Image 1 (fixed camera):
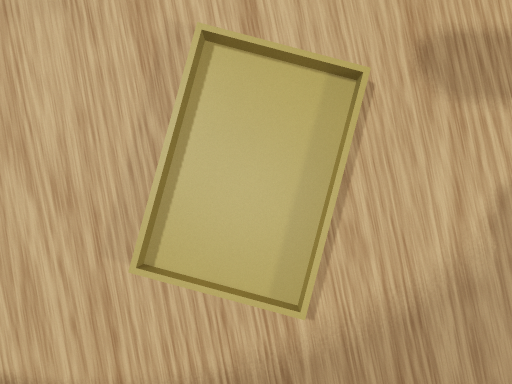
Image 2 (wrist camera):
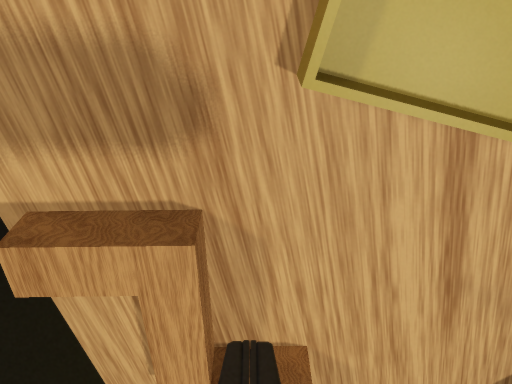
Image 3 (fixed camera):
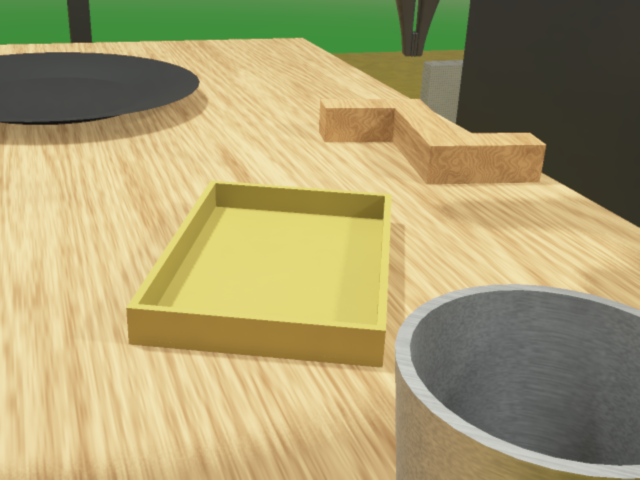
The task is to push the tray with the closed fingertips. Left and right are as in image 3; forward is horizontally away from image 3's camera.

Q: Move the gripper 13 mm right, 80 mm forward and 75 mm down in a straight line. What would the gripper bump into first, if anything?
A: The Z-shaped piece
